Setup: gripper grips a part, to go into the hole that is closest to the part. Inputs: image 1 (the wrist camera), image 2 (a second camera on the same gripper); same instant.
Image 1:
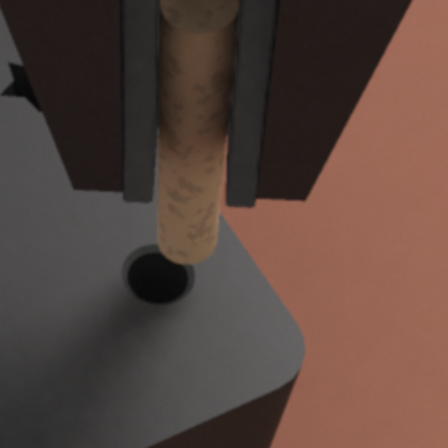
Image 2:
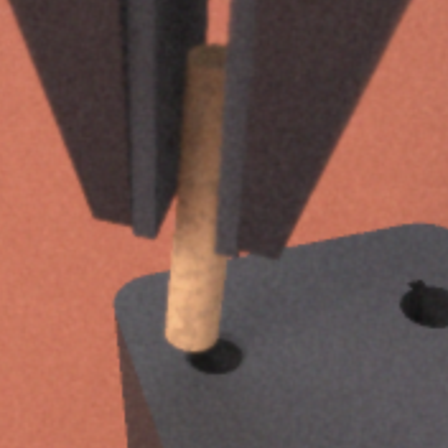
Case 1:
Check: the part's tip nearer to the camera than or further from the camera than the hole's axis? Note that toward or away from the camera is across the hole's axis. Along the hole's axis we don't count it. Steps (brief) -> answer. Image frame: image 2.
Image 2: bottom at (191, 334), hole at (216, 352)
Image 1: bottom at (187, 239), hole at (158, 274)
Let g be the gap along the axis, d the offset away from image 2's camera, and s the offset to the right in image 2
s ≈ -2.5 mm
In image 2 it looks 1.9 mm out along the axis: 0.74 g + 0.68 d + 0.01 s = 1.9
In image 1 it looks 3.5 mm out along the axis: 0.58 g - 0.76 d - 0.29 s = 3.5
Solving: g = 3.5 mm, d = -1.0 mm
=> Nearer
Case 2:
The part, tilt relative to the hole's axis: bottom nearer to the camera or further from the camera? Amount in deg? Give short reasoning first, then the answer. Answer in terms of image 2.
If it were straight, the part would be seen about 48° from end-on
It's seen about 52° from end-on
Its back end leans 52 - 48 = 4° further from the camera, so its bottom points nearer to the camera
=> Nearer, 4 deg
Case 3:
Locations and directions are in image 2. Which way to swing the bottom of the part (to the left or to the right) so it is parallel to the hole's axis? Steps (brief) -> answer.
Bottom at (191, 334)
20 mm back along its center line: (210, 157)
If it were straight, that would be at (186, 162)
The difference has a component of 23.2 px to the right
At about 11.39 px/mm, that's 23.2 / 11.39 = 2.0 mm
Its back end leans asin(2.0 / 20) = 6° that way, so its bottom points to the left
=> Right
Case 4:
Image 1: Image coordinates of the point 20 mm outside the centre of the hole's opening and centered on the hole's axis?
(183, 122)
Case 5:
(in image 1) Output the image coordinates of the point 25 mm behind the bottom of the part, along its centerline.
(197, 45)
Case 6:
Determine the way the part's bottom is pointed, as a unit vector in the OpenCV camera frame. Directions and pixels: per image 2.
[-0.07, 0.74, 0.67]
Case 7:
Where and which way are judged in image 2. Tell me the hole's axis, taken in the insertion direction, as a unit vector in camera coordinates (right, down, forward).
[0.04, 0.70, 0.71]
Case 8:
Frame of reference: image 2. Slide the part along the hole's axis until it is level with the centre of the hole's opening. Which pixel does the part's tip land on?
(192, 359)
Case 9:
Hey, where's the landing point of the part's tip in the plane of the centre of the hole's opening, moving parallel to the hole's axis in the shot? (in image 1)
(182, 262)
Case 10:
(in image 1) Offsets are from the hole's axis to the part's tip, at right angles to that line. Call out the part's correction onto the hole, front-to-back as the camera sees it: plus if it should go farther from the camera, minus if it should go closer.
-1.8 mm
